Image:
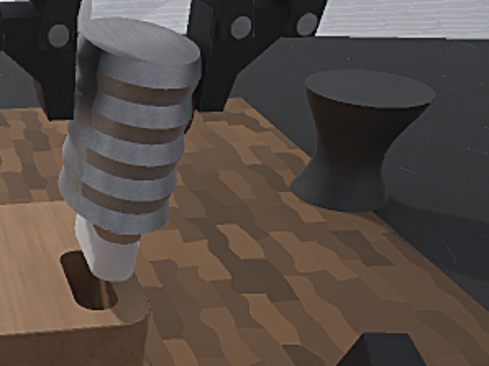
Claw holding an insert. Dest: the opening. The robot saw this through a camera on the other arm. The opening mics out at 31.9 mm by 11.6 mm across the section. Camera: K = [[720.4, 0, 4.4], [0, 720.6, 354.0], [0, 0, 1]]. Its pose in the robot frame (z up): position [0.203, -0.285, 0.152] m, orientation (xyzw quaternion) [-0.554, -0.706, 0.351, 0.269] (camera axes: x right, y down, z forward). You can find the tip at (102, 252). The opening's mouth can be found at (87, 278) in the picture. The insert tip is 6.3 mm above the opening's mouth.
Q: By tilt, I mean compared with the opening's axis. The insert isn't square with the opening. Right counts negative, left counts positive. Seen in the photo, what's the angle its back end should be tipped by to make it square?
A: 5°
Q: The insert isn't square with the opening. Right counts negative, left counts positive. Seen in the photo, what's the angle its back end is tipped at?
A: -5°
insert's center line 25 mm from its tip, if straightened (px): (109, 166)
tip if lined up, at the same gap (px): (89, 258)
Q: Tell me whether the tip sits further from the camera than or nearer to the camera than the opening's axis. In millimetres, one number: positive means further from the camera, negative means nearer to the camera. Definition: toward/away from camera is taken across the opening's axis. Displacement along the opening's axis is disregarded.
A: 3.7
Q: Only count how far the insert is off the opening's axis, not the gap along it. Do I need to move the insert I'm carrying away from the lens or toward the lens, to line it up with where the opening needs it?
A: I need to move it toward the lens.
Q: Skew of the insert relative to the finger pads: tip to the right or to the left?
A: left
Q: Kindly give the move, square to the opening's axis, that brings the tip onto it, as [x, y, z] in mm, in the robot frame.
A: [4.1, -3.0, 0.0]
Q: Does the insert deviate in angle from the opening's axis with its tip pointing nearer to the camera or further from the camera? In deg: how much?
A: 1° nearer
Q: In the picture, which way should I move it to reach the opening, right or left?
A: left
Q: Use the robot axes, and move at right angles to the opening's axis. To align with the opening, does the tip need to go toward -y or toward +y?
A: -y
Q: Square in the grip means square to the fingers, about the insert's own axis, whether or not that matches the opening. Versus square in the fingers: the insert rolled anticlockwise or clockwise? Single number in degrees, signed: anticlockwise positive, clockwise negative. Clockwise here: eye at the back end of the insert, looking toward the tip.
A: 0
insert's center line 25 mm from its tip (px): (117, 167)
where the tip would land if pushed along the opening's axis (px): (100, 272)
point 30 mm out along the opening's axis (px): (94, 176)
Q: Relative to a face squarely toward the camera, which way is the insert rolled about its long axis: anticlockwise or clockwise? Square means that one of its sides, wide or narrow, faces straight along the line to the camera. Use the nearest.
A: anticlockwise
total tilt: 5°
